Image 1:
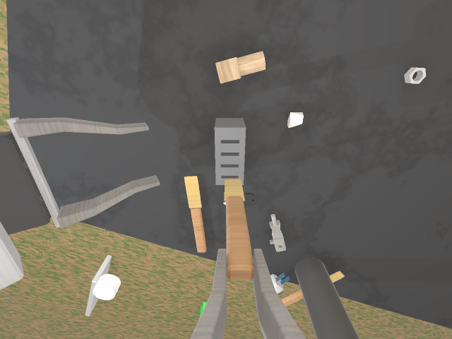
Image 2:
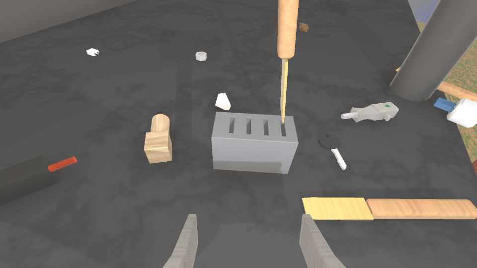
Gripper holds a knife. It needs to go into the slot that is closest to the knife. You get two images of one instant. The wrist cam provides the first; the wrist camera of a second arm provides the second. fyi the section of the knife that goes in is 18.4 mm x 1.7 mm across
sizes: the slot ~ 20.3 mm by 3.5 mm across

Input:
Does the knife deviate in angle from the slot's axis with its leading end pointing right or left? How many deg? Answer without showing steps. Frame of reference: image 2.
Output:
8.0 degrees right

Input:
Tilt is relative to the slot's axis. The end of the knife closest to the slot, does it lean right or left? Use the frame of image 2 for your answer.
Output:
It leans right.

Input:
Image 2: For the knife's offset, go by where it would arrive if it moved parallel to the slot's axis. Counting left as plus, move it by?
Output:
-3.1 mm

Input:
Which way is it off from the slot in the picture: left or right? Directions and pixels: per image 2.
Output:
Left

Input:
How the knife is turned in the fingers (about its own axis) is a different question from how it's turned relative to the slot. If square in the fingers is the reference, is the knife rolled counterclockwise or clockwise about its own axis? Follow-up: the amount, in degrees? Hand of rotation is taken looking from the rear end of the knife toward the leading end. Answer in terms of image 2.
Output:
0.3 degrees clockwise
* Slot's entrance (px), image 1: (229, 177)
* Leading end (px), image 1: (232, 179)
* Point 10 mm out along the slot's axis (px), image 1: (230, 181)
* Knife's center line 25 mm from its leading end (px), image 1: (233, 188)
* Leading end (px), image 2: (282, 116)
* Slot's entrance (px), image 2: (283, 127)
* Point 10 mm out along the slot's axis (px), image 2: (285, 118)
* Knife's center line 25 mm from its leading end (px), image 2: (283, 90)
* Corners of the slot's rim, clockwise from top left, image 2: (279, 119), (283, 120), (286, 136), (282, 135)
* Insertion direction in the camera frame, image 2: [-0.03, 0.70, 0.71]
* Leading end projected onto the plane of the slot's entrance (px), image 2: (279, 125)
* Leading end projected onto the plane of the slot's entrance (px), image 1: (232, 175)

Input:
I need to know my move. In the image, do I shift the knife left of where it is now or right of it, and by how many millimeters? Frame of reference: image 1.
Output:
Left of it, 3.2 mm

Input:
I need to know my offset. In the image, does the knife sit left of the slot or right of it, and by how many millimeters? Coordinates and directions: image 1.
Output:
Right of it, 3.2 mm

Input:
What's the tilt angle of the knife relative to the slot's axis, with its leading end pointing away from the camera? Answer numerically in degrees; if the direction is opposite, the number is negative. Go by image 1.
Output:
8.3

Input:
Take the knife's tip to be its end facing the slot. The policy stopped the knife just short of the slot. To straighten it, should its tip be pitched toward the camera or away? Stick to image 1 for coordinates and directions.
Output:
Its tip should be pitched toward the camera.
